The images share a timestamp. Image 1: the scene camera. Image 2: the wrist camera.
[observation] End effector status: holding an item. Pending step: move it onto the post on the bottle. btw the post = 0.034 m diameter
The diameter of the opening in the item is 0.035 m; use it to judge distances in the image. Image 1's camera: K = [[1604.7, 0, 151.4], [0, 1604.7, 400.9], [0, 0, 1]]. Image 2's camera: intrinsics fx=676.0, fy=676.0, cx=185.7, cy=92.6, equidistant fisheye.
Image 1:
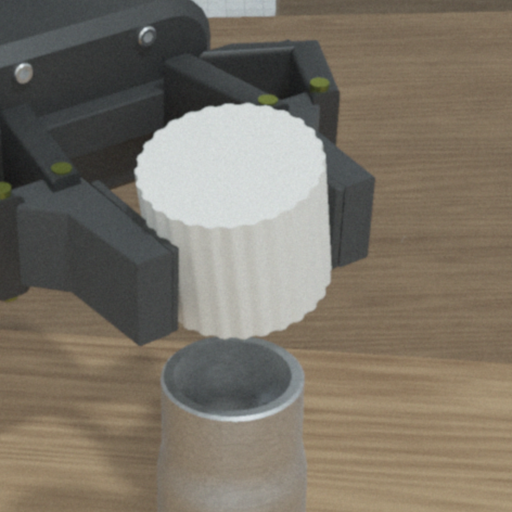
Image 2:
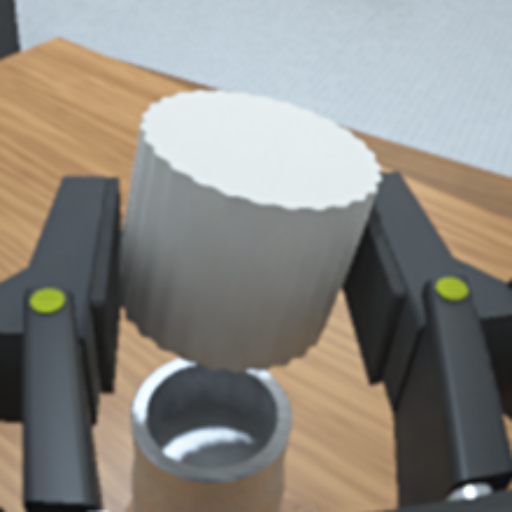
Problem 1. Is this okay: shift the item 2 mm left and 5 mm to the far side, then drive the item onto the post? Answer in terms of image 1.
No. Tilt the item's top 5° right and 11° to the far side, pivoting on its bottom. Then make that move, and slide it straight on.
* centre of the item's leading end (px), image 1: [241, 274]
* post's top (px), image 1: [232, 374]
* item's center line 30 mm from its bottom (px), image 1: [230, 171]
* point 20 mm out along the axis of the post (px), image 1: [232, 304]
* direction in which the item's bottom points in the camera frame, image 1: [0.12, 0.66, 0.74]
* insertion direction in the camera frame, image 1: [0.03, 0.80, 0.60]
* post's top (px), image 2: [211, 412]
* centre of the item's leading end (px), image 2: [221, 295]
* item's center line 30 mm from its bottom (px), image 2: [260, 152]
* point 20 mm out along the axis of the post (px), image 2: [214, 353]
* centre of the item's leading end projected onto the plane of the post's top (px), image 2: [216, 393]
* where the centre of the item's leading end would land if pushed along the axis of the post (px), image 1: [240, 386]

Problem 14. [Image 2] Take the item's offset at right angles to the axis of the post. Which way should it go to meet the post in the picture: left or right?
Left

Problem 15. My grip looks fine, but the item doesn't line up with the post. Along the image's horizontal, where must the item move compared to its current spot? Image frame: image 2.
To the left of it.
